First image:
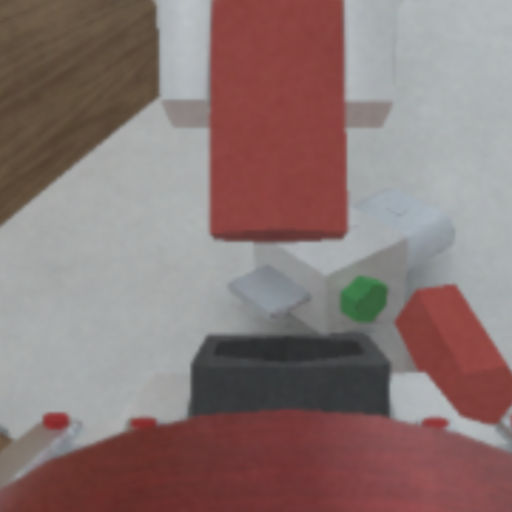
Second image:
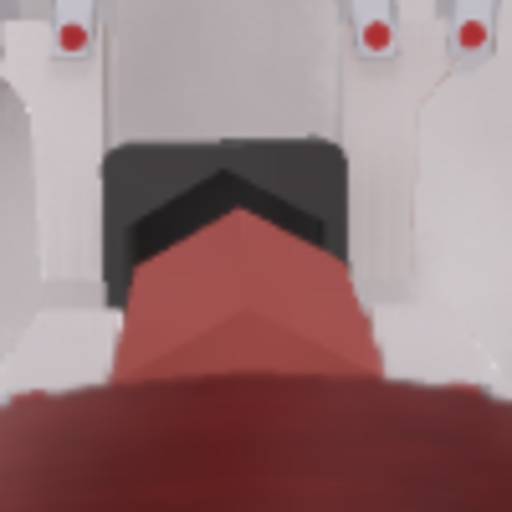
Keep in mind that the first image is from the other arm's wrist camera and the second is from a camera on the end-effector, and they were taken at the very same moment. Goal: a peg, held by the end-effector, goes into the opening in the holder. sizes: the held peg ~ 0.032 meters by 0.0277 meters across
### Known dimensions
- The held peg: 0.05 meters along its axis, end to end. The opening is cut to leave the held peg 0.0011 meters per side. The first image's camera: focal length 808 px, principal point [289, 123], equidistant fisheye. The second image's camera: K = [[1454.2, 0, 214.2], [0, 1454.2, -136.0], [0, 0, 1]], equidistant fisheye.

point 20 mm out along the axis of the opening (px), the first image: [288, 251]
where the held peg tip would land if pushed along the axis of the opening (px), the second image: [240, 298]
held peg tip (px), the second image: [241, 323]
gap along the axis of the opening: 22.9 mm
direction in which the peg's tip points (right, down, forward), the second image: [0.00, 0.03, 1.00]
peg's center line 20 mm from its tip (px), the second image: [244, 368]
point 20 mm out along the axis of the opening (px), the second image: [226, 301]
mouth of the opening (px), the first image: [288, 348]
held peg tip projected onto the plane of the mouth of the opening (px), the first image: [278, 346]
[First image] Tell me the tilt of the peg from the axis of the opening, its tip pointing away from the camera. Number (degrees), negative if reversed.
-6.8
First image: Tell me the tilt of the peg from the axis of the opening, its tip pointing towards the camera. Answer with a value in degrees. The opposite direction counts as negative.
6.8
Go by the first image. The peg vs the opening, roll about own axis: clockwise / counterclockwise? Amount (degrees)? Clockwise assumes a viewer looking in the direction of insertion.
clockwise, 0.3 degrees
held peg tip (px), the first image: [278, 236]
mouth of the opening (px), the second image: [226, 282]
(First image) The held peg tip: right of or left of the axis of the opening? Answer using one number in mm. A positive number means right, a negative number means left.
-2.1
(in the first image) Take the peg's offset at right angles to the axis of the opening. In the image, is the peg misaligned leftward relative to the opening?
Yes
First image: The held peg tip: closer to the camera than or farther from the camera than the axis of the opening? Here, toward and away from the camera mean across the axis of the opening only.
farther
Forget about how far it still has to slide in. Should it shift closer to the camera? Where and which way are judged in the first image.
Yes
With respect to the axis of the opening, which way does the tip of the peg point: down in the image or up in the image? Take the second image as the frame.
up
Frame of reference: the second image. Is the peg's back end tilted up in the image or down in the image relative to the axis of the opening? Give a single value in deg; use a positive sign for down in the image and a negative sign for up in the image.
6.8
